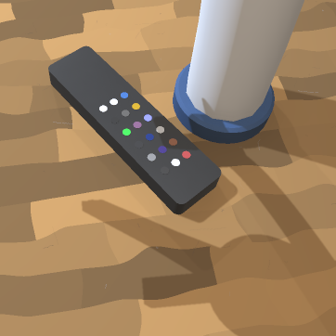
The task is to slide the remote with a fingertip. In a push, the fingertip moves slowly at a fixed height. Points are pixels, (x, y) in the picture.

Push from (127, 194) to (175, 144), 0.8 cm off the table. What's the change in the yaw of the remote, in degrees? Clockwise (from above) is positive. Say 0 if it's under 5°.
-25
